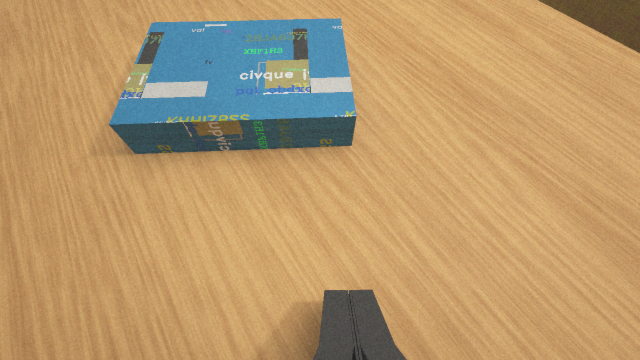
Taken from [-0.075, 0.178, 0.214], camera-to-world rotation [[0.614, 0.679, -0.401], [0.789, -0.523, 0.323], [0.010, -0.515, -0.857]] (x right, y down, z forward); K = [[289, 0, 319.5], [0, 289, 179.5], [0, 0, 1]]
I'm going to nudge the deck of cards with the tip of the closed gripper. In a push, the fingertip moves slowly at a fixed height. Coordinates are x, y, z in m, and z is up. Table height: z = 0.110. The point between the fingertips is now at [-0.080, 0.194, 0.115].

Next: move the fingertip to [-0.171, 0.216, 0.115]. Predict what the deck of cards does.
It slides along with almost no turn.

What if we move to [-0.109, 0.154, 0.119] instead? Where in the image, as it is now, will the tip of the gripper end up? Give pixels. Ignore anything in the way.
[186, 306]

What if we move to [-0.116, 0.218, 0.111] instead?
[333, 191]
